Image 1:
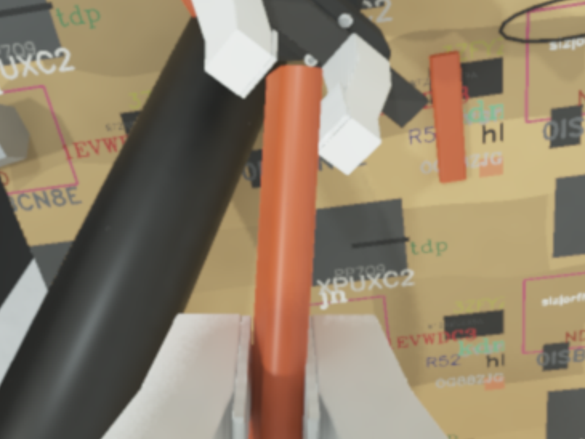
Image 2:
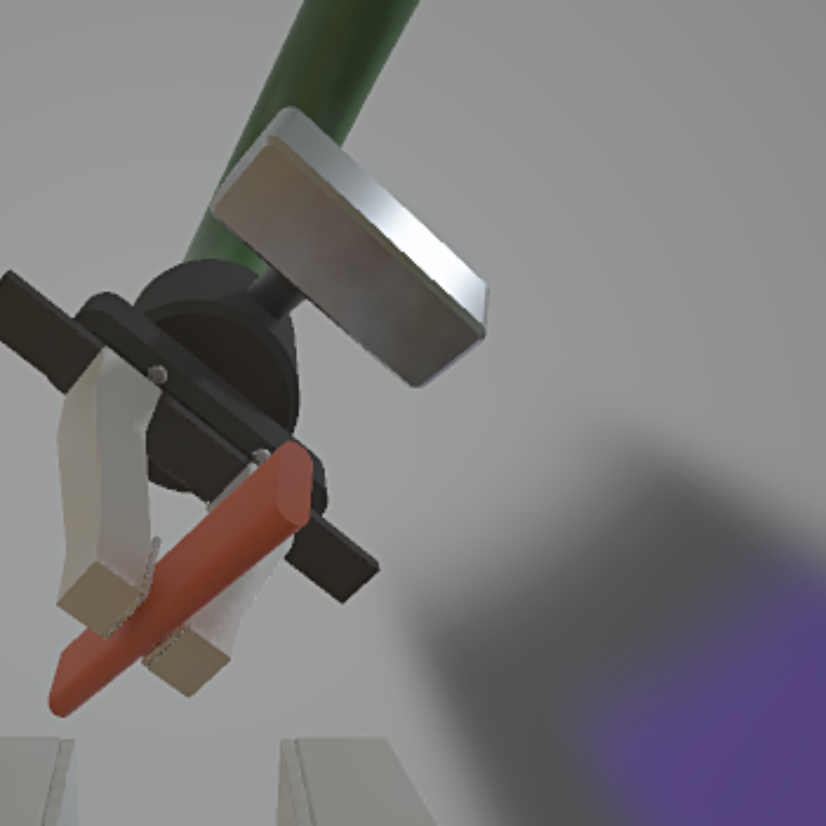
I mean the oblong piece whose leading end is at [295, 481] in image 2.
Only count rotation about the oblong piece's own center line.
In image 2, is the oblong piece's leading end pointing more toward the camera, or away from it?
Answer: Toward

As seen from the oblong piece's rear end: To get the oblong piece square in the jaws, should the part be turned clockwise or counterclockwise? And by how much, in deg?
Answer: Counterclockwise, 10°

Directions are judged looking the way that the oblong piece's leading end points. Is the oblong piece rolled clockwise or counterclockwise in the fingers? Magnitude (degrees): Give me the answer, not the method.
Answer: Clockwise, 10°

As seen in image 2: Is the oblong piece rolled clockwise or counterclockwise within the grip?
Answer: Counterclockwise
